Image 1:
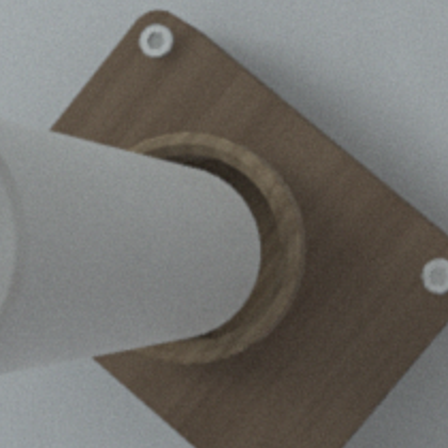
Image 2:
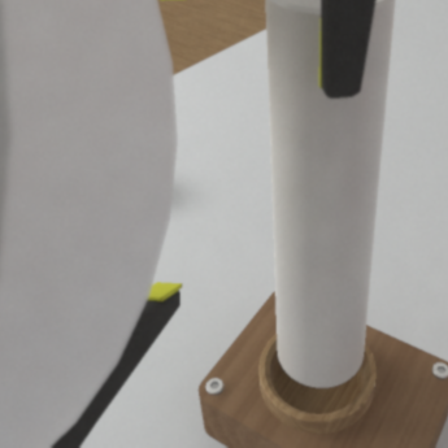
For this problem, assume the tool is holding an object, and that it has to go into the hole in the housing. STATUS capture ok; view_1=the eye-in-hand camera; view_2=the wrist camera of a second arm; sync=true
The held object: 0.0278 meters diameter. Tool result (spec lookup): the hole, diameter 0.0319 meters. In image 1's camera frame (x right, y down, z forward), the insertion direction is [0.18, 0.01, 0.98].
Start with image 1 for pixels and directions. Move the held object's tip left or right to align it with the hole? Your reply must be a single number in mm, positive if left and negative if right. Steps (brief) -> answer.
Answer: Tip at (176, 252), hole at (185, 248)
Gap along the axis ≈ 9.8 mm
Pushed straight in, it lands at (189, 252)
Its miss has a component of 4.2 px right
Scale that way ≈ 5.82 px/mm
Offset = 4.2 / 5.82 = 0.7 mm
Answer: +0.7

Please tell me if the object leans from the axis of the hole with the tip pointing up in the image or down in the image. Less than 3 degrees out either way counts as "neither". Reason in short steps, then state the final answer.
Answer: Tip at (176, 252)
50 mm back along its center line: (91, 249)
If it were straight, that would be at (90, 252)
The difference has a component of 2.2 px up in the image
At about 7.54 px/mm, that's 2.2 / 7.54 = 0.3 mm
Its tail end leans asin(0.3 / 50) = 0° that way
Answer: neither
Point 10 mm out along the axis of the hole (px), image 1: (171, 248)
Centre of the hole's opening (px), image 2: (317, 366)
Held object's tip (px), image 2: (320, 349)
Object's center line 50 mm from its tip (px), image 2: (323, 233)
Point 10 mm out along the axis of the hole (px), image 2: (317, 347)
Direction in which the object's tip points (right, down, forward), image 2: [0.01, 0.83, 0.55]
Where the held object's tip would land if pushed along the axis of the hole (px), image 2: (319, 367)

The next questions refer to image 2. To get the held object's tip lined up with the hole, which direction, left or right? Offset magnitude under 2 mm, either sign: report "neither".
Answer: neither
